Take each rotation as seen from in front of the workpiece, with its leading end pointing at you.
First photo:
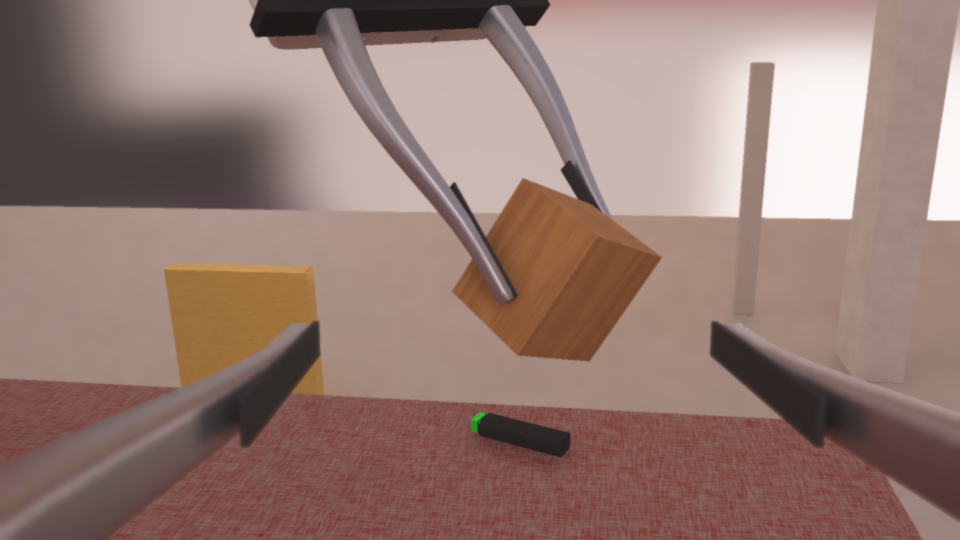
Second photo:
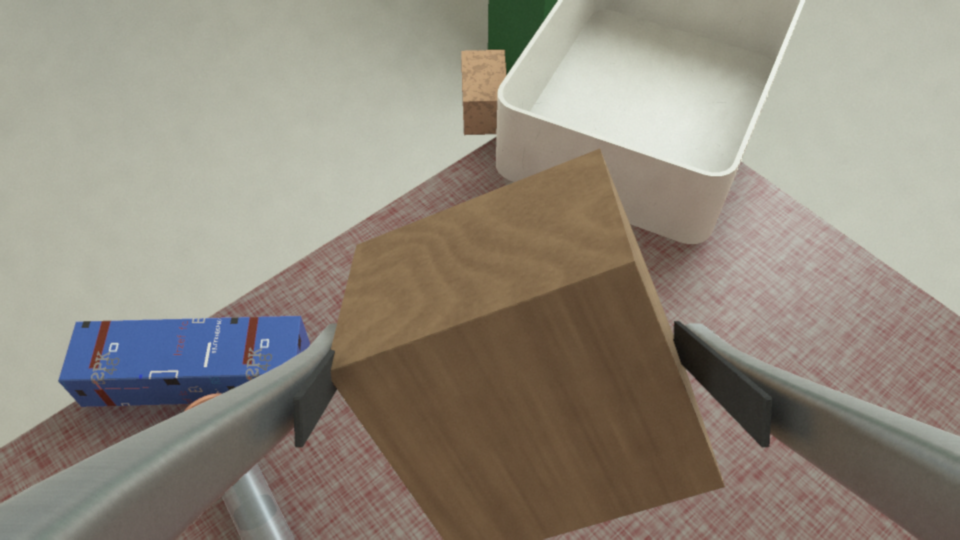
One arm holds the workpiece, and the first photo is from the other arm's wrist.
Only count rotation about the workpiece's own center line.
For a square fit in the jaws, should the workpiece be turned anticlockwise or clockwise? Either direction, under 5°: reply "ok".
anticlockwise
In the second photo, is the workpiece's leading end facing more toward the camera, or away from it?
away
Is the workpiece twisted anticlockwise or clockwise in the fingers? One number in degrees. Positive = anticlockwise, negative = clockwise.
-24
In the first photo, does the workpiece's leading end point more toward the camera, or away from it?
toward
